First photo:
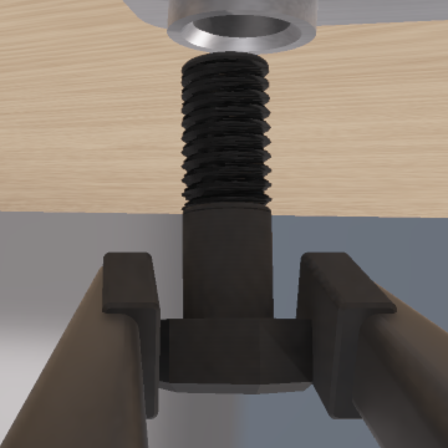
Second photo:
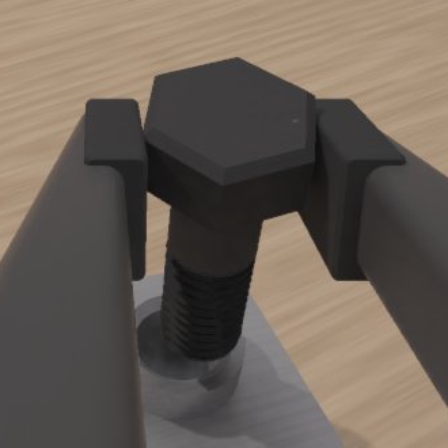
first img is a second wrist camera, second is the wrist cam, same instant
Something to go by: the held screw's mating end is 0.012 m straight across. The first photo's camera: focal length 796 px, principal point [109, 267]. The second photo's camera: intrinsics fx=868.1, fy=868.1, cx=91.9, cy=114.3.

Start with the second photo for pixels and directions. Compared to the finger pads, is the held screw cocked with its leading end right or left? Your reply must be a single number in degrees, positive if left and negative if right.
0
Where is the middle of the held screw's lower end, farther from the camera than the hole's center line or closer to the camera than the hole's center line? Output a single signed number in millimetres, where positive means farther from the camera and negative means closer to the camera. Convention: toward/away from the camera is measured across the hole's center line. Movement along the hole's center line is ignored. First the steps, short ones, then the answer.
The second photo: leading end at [199, 328], hole at [179, 336]
The first photo: leading end at [224, 65], hole at [240, 34]
Let g be the gap along the axis, d the offset away from the second photo's camera, and s the offset to the right in the second photo
s ≈ 2.7 mm
In the second photo it looks 1.8 mm out along the axis: 0.63 g + 0.78 d - 0.01 s = 1.8
In the first photo it looks 4.1 mm out along the axis: 0.96 g + 0.27 d - 0.11 s = 4.1
Solving: g = 5.1 mm, d = -1.8 mm
Answer: -1.8
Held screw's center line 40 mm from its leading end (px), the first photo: [228, 368]
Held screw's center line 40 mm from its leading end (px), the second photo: [229, 126]
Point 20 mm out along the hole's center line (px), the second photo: [196, 243]
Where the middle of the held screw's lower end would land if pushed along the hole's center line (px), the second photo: [195, 349]
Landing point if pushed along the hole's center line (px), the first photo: [226, 28]
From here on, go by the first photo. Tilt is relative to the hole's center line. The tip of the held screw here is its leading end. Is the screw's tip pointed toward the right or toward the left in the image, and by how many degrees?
Toward the left, 4°
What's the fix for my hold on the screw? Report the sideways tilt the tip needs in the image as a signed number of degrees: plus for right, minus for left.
4°
